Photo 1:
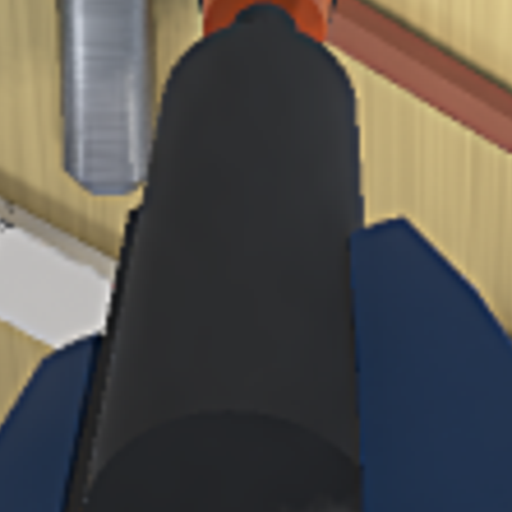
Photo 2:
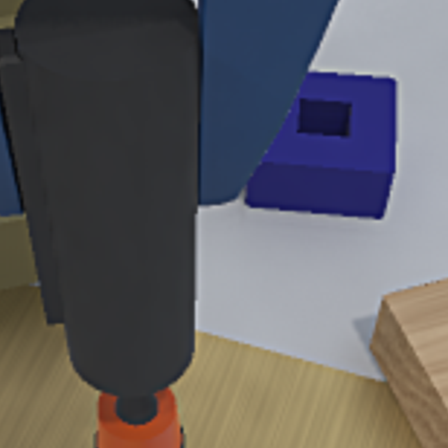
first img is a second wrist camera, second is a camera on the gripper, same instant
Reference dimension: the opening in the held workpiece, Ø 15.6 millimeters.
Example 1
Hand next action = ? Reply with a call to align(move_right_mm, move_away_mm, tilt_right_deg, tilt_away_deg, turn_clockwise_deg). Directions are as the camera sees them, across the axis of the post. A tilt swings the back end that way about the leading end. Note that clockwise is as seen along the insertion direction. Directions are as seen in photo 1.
align(-0.1, -0.2, 0, 0, 0)
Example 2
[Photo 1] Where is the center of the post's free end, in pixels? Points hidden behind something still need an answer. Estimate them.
[261, 62]
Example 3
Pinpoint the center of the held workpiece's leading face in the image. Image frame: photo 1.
[259, 111]
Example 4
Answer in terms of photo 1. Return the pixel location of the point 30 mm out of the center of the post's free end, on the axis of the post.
[250, 224]
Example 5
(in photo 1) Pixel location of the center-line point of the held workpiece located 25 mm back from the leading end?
[249, 260]
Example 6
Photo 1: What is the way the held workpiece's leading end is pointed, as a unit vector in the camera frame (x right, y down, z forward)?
[0.02, -0.32, 0.95]
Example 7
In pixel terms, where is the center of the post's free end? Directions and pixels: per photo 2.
[134, 383]
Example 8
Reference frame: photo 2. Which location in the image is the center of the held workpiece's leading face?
[131, 346]
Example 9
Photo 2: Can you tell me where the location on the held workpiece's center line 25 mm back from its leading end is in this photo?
[122, 228]
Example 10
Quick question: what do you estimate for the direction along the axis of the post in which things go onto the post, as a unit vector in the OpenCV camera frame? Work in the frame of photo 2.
[0.00, 0.55, 0.84]
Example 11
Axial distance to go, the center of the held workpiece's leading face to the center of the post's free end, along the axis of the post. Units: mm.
10 mm
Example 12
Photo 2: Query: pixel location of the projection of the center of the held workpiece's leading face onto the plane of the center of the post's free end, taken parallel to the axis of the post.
[134, 384]
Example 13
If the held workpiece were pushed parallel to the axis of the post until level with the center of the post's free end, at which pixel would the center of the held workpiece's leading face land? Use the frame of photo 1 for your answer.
[262, 64]
